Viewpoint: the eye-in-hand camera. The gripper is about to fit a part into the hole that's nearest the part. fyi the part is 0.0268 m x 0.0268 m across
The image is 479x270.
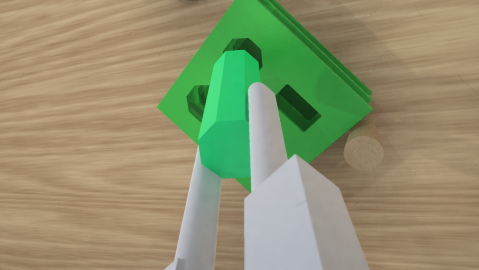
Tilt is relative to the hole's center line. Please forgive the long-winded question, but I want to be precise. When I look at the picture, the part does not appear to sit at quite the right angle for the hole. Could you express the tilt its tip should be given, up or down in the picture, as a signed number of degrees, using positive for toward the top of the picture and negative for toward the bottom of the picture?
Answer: -6°
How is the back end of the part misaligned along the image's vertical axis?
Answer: Tilted down
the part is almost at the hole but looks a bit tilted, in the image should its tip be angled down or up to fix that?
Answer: its tip should be angled down.
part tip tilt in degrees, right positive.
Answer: -18
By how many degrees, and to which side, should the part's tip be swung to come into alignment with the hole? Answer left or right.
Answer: 18 degrees, right
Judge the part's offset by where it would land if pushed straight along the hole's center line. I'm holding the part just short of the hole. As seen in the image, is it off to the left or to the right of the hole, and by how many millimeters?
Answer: To the right, 8 mm
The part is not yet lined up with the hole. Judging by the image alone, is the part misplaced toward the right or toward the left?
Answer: Toward the right
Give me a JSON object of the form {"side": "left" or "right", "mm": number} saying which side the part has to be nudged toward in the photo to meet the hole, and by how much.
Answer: {"side": "left", "mm": 8}
